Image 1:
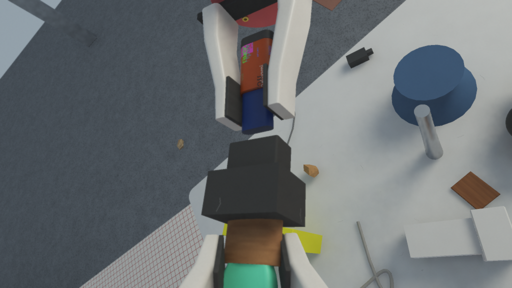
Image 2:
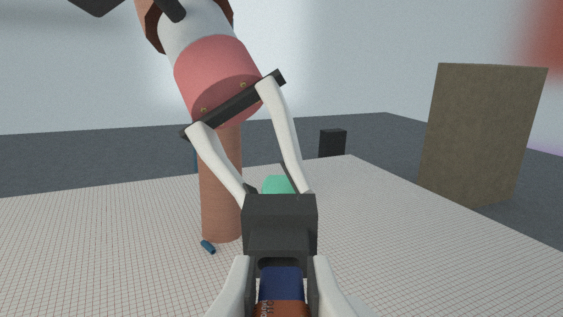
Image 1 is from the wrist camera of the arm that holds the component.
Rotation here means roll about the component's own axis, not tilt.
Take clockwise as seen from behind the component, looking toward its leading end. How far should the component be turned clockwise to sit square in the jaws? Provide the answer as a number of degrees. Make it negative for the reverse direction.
30

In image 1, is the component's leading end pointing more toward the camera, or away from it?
away

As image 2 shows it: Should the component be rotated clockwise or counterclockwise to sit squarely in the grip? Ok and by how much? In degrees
counterclockwise, 30 deg
